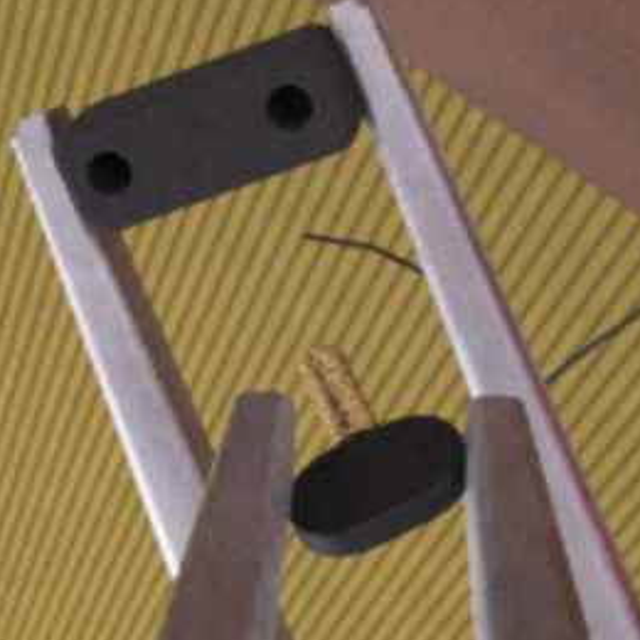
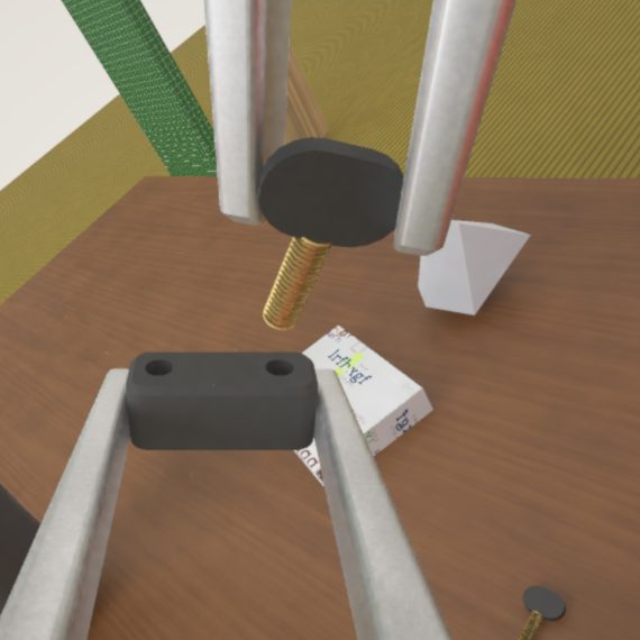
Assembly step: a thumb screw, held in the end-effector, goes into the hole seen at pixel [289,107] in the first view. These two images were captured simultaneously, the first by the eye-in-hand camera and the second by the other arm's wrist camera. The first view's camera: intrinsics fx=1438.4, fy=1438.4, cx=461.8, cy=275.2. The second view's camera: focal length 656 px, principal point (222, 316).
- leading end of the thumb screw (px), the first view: (322, 364)
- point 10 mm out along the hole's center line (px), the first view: (281, 123)
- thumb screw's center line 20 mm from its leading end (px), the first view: (365, 455)
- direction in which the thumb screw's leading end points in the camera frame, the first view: [-0.32, -0.46, 0.83]
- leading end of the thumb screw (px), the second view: (279, 318)
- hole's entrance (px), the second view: (279, 367)
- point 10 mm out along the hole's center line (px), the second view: (281, 329)
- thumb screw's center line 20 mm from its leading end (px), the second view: (319, 224)
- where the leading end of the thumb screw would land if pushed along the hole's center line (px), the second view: (272, 448)
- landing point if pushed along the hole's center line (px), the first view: (338, 289)

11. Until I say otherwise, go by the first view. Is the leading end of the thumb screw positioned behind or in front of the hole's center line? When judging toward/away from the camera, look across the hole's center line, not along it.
behind

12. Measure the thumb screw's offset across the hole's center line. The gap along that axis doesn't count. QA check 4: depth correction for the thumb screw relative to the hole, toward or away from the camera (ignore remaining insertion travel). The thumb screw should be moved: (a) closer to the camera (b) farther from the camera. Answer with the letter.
a

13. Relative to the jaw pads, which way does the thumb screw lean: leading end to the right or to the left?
left

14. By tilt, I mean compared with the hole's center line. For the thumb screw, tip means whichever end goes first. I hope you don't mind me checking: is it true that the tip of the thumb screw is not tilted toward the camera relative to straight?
No

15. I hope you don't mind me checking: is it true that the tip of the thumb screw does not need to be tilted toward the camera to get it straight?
Yes

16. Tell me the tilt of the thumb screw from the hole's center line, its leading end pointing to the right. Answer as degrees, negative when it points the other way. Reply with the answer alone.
-20.2

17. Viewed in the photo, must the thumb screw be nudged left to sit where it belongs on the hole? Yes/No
Yes

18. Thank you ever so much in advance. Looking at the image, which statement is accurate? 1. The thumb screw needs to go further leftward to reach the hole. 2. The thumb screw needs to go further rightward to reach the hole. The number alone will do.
1

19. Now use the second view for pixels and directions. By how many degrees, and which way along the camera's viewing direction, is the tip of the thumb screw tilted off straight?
14.3° away from the camera

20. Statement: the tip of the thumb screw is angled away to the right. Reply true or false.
false

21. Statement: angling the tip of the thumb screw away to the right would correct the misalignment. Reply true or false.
true
